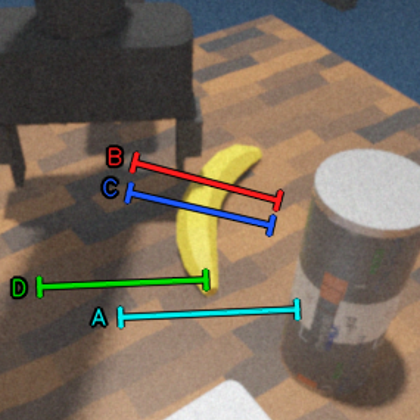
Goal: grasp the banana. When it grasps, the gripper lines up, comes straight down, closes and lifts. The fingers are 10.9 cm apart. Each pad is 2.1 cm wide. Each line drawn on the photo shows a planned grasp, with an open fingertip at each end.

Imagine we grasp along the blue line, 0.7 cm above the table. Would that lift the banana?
Yes.
